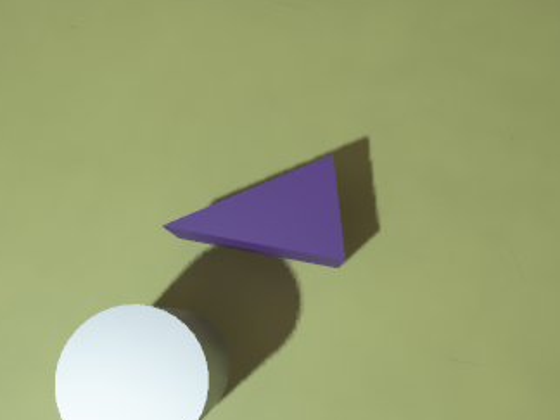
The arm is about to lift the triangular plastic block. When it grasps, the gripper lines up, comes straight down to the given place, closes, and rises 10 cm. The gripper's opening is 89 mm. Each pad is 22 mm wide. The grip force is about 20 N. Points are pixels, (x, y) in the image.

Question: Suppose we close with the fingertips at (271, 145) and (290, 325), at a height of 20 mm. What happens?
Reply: It's held firmly, and lifts cleanly.
